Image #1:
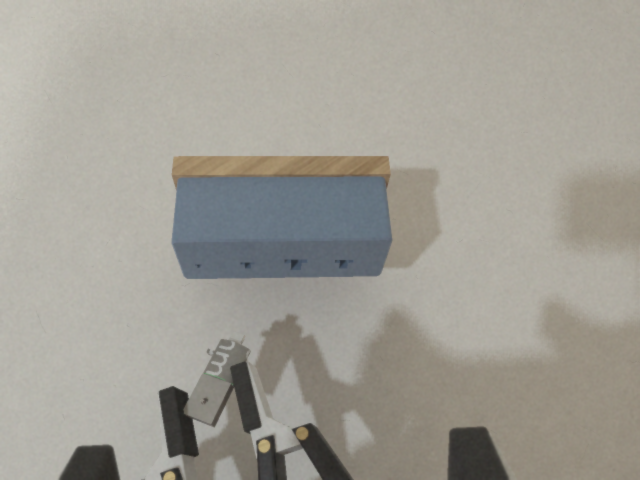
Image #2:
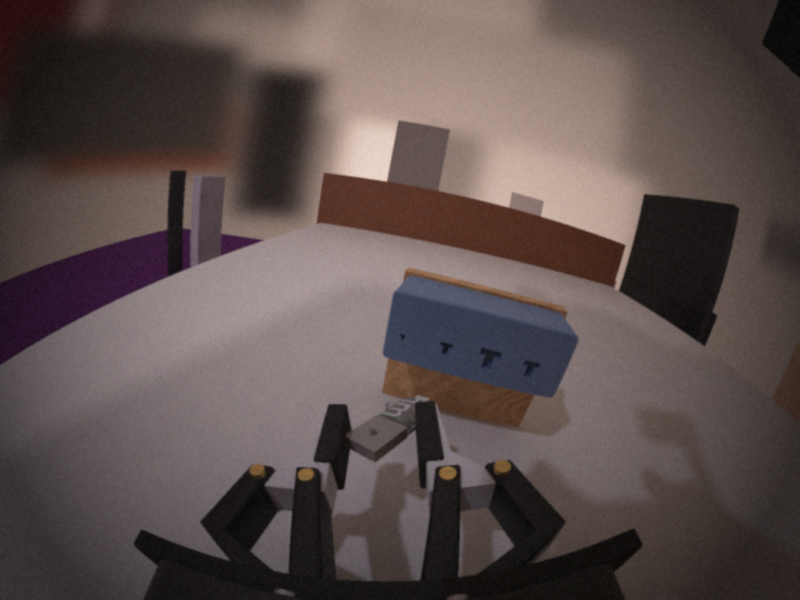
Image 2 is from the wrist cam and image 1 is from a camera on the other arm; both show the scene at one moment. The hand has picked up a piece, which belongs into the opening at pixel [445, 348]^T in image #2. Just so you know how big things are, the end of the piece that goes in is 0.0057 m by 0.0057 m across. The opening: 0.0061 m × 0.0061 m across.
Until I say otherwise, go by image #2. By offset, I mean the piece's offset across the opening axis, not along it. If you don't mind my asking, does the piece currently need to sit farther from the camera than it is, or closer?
closer

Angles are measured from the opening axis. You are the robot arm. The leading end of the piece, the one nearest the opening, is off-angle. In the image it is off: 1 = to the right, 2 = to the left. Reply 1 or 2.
1

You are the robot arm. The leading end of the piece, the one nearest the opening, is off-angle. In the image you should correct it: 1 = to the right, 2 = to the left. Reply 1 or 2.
2

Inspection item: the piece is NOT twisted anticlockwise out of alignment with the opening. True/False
False

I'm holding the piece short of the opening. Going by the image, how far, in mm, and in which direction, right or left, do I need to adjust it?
4 mm, right

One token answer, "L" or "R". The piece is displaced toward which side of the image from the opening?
L
